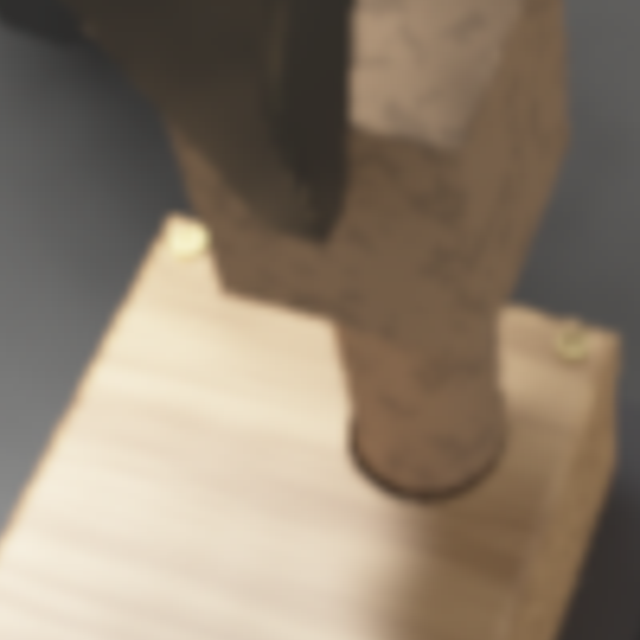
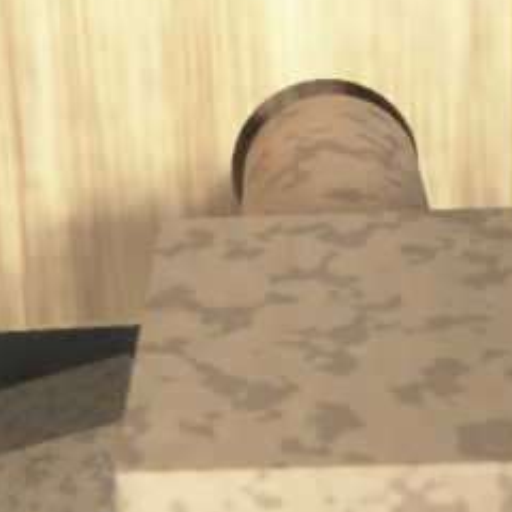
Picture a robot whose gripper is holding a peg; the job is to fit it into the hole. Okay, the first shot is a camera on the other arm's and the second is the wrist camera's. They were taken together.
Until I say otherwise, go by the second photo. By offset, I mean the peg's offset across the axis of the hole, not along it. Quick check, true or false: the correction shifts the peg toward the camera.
True
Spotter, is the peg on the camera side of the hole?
No
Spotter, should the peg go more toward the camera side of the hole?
Yes
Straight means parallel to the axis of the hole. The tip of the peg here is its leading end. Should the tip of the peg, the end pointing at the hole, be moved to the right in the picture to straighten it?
No
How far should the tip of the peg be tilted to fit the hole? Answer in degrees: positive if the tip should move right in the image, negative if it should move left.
-2°
